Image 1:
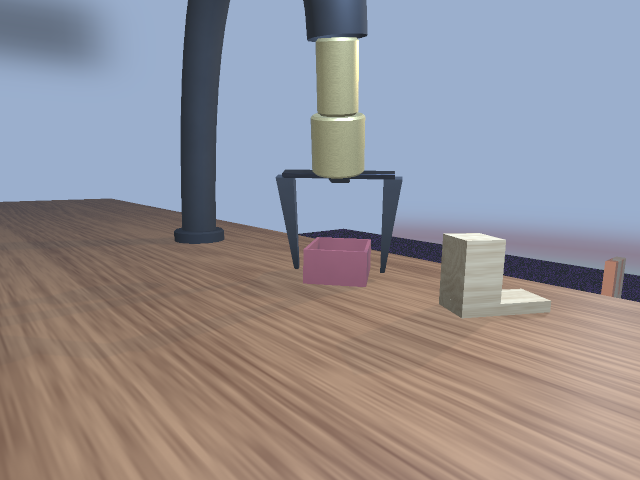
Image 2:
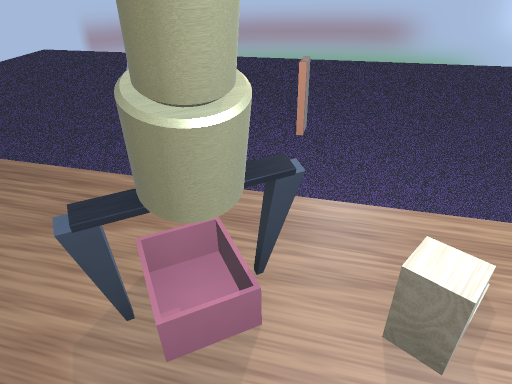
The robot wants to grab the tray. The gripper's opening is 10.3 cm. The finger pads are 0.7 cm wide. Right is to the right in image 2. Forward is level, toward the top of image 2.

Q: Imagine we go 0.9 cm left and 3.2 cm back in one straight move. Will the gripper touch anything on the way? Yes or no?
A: Yes
